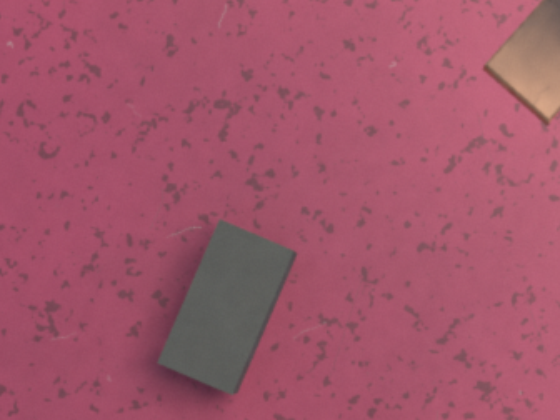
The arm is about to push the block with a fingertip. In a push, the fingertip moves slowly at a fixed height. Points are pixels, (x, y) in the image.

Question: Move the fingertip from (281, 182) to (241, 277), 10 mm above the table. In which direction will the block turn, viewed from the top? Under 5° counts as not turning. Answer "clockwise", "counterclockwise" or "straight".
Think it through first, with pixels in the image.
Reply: In the image, it goes mostly down.
The center of mass is at (228, 307).
The push's line passes through the center of mass.
Pushing down, through the center of mass, slides it with almost no turn.
Answer: straight
